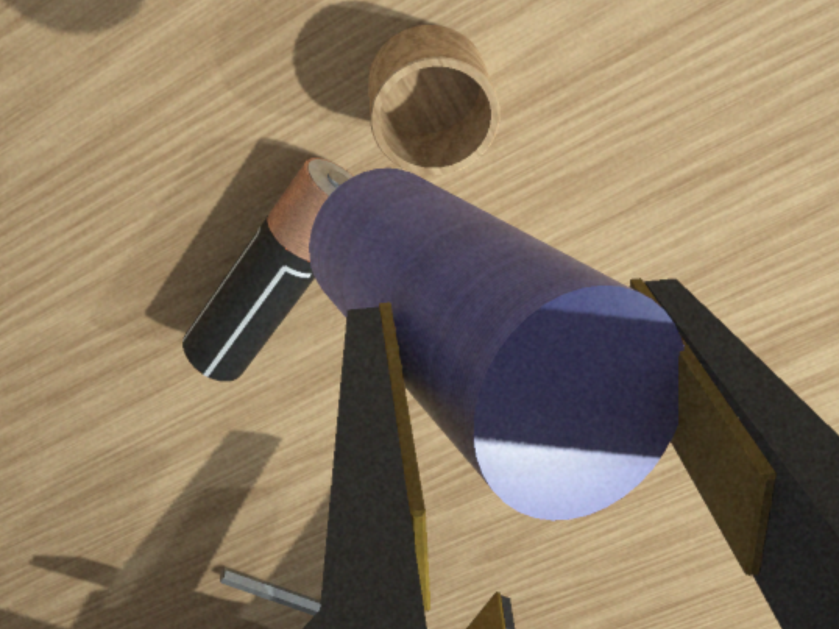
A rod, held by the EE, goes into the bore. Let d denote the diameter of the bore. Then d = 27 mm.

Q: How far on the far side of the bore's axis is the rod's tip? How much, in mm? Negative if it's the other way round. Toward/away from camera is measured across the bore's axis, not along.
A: -5

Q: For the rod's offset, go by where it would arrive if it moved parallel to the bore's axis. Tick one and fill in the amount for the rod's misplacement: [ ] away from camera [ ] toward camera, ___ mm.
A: Toward camera, 5 mm

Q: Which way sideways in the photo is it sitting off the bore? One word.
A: left

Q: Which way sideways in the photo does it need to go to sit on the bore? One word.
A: right

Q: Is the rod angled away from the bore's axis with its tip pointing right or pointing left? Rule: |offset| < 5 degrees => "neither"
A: Left

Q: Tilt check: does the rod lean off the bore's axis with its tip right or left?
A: Left

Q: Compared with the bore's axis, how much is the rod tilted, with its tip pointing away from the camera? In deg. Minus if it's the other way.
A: 13

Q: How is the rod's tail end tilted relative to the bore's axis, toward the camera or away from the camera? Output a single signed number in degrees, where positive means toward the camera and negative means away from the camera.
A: 13
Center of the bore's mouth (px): (435, 118)
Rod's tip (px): (381, 242)
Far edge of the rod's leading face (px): (397, 309)
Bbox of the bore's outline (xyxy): [379, 66, 491, 167]
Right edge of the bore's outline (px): (490, 111)
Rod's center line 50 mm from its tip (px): (528, 359)
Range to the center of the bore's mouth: 20.0 cm
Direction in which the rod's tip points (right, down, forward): [-0.34, -0.18, 0.93]
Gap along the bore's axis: 59 mm
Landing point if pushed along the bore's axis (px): (374, 106)
